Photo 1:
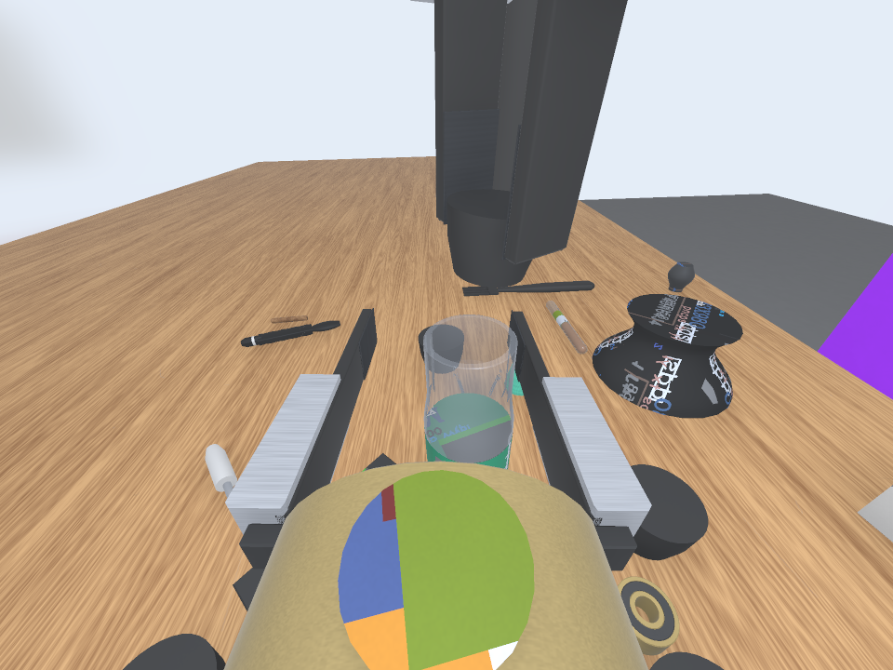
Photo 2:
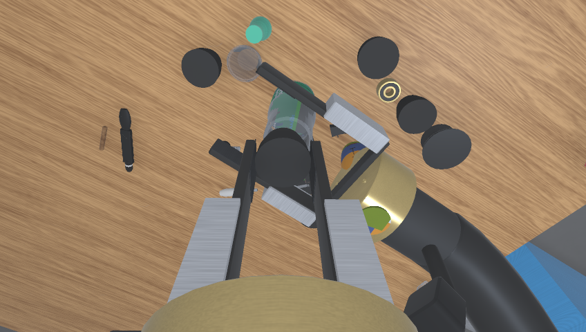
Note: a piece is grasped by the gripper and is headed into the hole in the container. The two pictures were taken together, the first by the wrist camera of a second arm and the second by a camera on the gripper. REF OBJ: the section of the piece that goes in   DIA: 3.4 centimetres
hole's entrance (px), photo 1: (470, 338)
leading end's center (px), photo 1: (488, 269)
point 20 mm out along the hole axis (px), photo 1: (470, 296)
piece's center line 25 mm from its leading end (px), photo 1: (497, 204)
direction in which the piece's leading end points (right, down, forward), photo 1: [-0.05, 0.79, 0.61]
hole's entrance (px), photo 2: (287, 140)
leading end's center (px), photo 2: (283, 146)
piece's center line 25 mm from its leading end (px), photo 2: (283, 163)
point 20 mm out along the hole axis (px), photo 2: (285, 152)
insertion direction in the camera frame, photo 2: [0.08, -0.52, 0.85]
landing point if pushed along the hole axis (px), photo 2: (286, 129)
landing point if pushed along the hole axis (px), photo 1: (485, 329)

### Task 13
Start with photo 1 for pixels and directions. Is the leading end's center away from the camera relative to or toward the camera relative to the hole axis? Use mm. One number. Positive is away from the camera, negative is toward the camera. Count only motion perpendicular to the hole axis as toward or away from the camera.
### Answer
+7.0

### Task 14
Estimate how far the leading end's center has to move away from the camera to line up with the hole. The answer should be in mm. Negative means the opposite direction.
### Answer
-7.0

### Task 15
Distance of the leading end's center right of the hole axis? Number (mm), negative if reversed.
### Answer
+6.6

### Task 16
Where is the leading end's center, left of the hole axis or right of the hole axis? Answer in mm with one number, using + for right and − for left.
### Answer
+6.6

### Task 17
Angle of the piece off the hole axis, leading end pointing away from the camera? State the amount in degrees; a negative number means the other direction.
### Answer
+2

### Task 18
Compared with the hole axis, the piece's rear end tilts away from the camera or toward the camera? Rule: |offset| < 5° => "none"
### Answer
none

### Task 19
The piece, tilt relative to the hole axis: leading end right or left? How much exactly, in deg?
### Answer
left, 5°

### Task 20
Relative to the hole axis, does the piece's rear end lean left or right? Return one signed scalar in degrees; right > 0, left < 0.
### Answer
+5

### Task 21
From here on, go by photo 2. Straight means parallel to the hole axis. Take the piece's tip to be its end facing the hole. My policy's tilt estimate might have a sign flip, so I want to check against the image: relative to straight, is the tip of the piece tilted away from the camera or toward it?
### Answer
The tip is tilted away from the camera.
